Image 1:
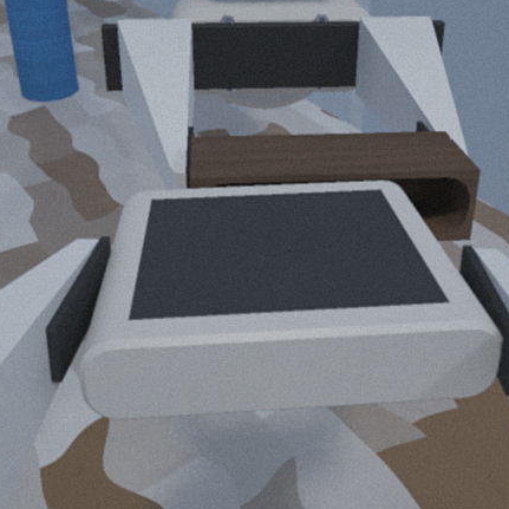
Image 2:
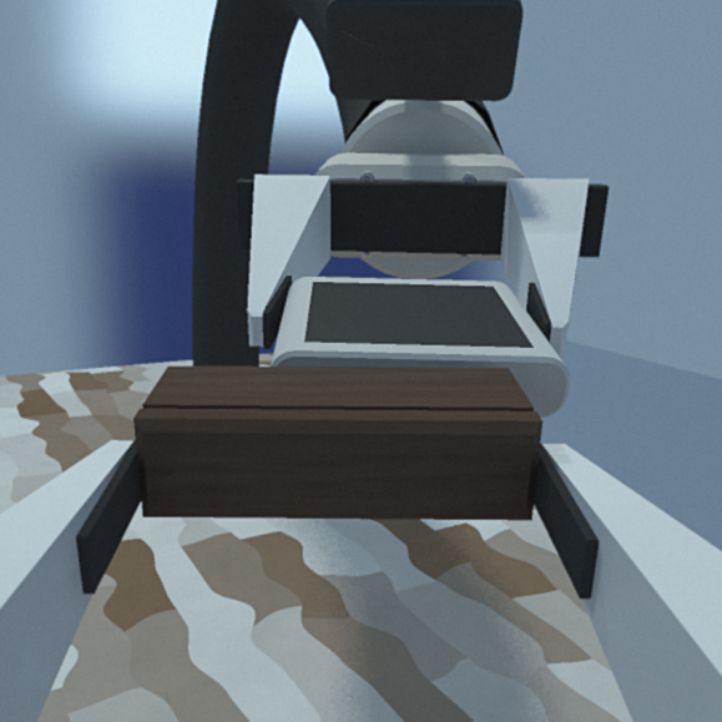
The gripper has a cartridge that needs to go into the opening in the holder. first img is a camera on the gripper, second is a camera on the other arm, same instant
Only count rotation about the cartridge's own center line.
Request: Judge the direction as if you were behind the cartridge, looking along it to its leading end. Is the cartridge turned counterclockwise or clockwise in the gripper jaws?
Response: Counterclockwise
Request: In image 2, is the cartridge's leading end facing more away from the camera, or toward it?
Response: Toward
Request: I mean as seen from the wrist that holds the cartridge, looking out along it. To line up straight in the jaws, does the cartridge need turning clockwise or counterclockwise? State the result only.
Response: Clockwise
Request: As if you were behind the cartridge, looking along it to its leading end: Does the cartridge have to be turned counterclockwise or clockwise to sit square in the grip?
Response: Clockwise
